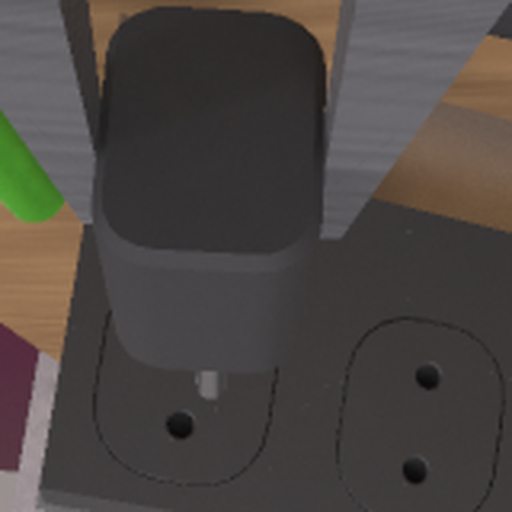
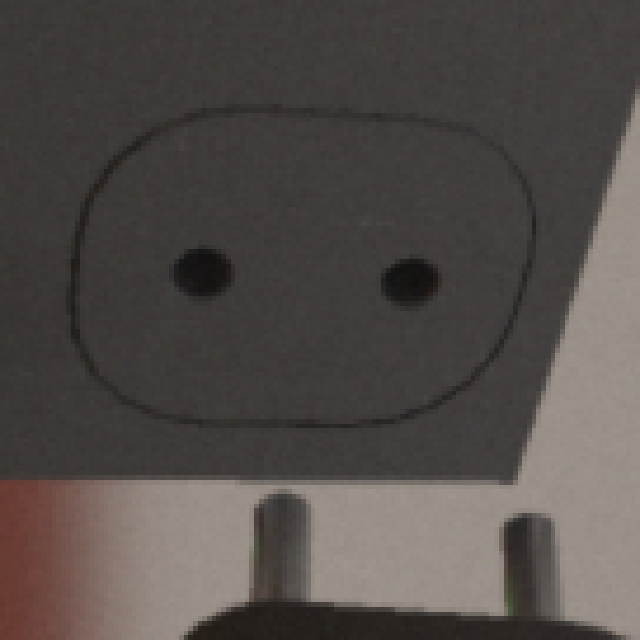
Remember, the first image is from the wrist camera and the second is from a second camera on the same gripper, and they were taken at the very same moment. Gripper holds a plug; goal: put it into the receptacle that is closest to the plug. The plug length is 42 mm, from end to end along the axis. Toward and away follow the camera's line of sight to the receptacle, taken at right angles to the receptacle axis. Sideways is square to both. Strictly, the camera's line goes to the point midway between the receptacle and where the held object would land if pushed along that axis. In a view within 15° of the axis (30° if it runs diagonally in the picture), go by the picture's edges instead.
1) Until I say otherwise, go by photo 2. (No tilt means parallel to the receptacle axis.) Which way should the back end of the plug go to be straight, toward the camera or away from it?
Toward the camera, by 5°.
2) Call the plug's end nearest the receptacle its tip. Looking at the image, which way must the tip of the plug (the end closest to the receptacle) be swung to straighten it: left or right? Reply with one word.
left
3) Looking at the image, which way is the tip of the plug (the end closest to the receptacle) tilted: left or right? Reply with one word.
right
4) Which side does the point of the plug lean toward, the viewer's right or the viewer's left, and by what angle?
The viewer's right, 14°
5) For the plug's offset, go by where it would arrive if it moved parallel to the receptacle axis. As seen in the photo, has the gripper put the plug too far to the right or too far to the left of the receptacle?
It has put it too far to the right.
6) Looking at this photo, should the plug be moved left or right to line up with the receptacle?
It should be moved left.
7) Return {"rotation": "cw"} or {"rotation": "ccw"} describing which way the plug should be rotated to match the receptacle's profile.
{"rotation": "cw"}
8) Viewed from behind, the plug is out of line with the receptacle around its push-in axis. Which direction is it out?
Counterclockwise
